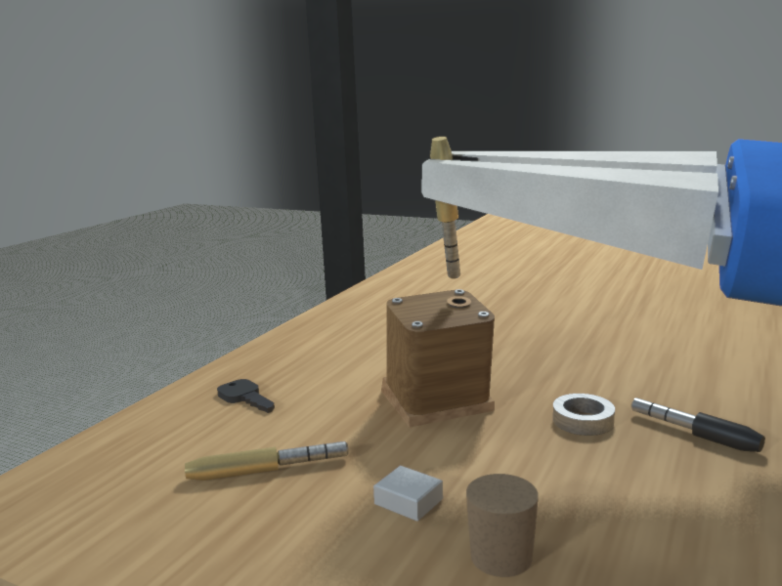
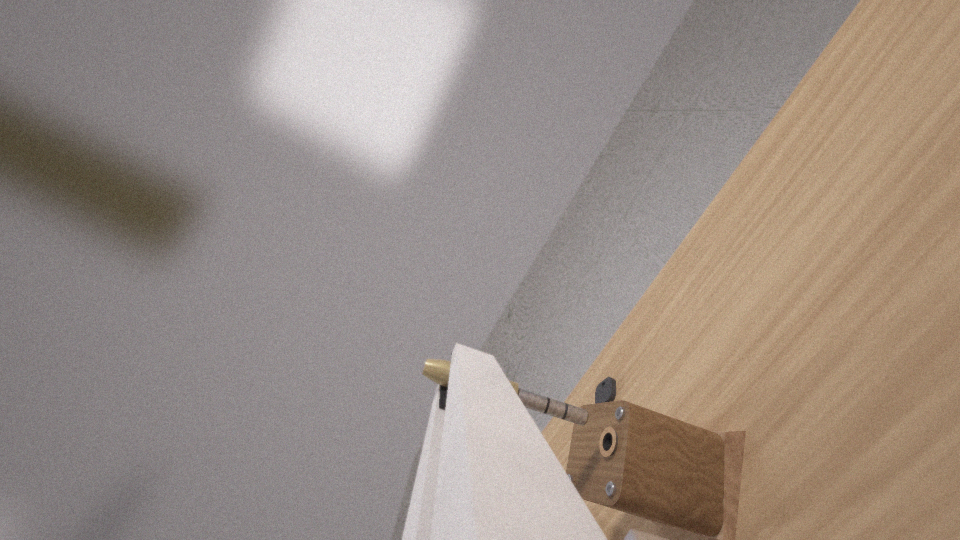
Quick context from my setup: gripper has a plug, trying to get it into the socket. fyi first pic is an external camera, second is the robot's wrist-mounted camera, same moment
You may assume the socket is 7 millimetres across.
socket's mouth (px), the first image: x=459, y=301
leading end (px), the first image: x=454, y=276
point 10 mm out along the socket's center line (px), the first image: x=459, y=281
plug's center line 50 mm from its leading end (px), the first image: x=443, y=176
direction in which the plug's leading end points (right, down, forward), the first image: [0.14, 0.89, 0.43]
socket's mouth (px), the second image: x=607, y=441
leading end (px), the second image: x=586, y=418
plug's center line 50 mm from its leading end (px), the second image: x=466, y=379
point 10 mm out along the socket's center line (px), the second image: x=585, y=434
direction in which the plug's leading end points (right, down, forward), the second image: [0.95, 0.31, 0.02]
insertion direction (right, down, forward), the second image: [0.92, 0.36, 0.15]
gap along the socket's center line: 10 mm
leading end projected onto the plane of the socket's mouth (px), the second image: x=609, y=426
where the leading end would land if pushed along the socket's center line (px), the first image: x=453, y=296
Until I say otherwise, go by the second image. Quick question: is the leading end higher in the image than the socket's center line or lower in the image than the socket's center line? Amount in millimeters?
higher, 6 mm
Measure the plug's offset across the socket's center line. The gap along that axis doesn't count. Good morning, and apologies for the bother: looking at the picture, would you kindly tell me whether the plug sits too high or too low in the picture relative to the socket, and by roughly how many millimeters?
Too high, by 6 mm
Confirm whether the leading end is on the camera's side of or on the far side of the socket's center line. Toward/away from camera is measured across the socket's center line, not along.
far side
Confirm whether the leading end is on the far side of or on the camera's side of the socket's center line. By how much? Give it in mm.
far side, 1 mm
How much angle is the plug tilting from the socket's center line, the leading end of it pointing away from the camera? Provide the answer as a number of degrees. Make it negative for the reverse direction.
-8
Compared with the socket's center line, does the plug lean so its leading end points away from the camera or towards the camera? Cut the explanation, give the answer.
towards
